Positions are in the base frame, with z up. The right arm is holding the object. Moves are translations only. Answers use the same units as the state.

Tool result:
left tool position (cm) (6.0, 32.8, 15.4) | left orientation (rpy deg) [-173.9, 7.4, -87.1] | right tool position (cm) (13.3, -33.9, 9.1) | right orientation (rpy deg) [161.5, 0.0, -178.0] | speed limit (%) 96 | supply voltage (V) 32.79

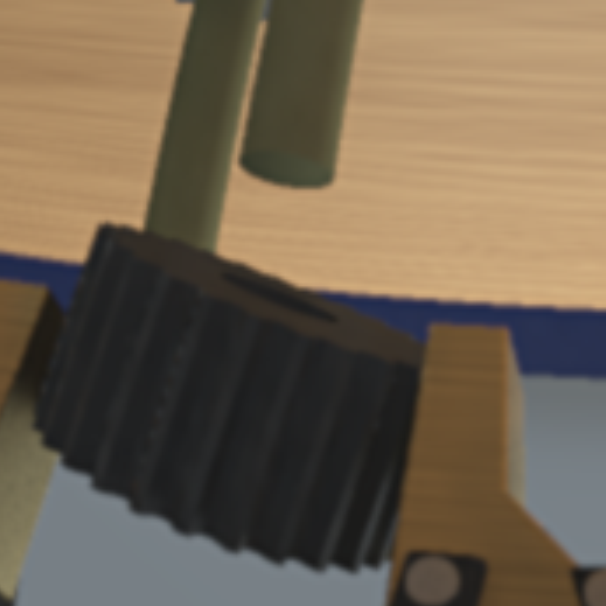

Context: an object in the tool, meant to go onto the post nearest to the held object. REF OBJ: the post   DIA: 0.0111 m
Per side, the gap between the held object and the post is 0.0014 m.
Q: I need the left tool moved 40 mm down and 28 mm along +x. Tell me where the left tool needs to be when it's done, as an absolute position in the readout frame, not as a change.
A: (8.8, 32.8, 11.4)
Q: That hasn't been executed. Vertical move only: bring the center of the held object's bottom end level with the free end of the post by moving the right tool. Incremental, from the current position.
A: (0.0, 0.0, -1.4)
